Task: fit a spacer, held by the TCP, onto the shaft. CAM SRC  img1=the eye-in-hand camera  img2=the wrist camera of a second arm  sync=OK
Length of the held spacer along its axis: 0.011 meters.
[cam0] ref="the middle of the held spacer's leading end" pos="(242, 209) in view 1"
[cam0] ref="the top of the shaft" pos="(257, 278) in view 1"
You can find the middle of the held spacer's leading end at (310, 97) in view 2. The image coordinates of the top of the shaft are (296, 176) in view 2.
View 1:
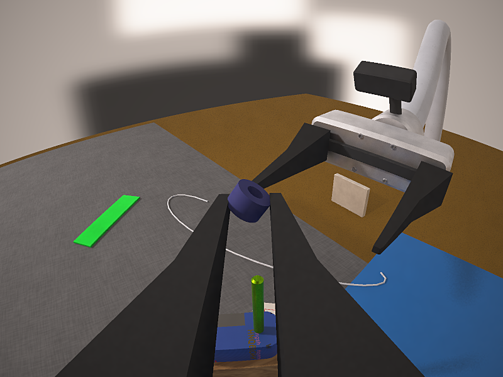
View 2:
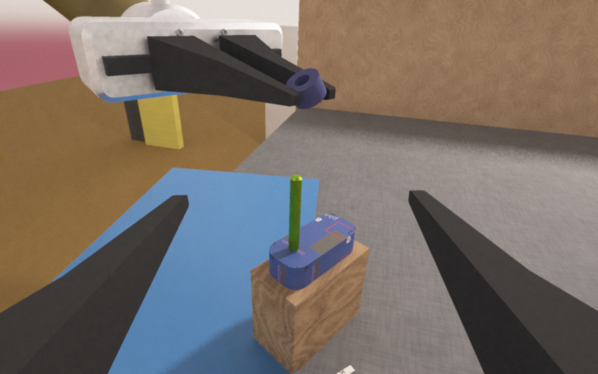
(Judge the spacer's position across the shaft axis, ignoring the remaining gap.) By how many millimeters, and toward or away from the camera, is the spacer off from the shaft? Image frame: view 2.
2.5 mm away from the camera.
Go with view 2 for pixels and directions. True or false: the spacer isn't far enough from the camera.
False
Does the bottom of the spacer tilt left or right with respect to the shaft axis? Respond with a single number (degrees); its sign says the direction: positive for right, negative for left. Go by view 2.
25
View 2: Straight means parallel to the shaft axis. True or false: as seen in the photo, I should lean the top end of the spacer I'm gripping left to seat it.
False
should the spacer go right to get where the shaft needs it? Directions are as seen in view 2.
no
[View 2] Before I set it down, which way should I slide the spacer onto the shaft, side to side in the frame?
Left
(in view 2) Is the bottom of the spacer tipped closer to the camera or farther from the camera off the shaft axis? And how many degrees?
24 degrees farther
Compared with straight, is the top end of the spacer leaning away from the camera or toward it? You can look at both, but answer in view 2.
Toward
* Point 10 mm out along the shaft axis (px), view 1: (257, 265)
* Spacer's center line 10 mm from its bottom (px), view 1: (254, 194)
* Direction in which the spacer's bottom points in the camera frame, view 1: [-0.53, 0.73, 0.42]
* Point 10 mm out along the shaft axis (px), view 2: (296, 160)
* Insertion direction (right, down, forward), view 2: [-0.04, 0.88, 0.47]
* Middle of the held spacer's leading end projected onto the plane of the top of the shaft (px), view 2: (306, 174)
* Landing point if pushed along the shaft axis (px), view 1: (246, 275)
